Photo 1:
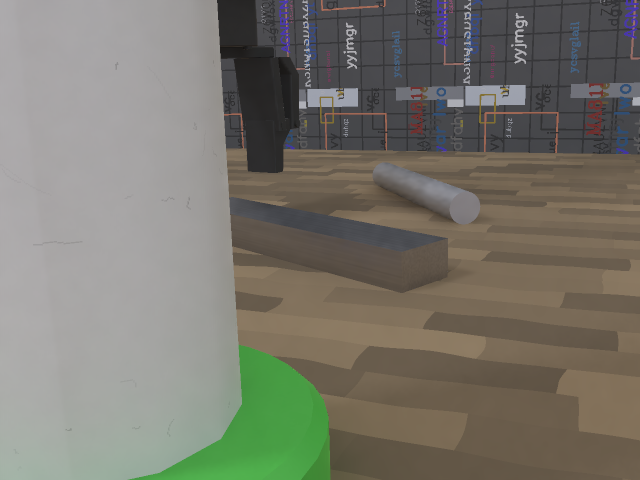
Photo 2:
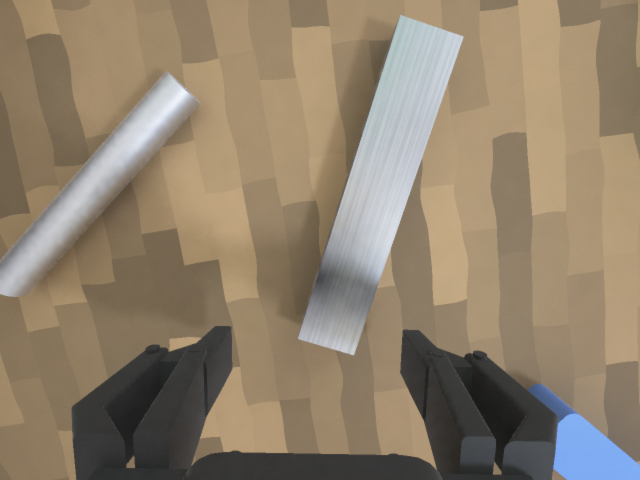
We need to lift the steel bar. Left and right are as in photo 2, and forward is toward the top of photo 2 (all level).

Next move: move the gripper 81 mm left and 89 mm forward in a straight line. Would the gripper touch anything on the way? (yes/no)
no
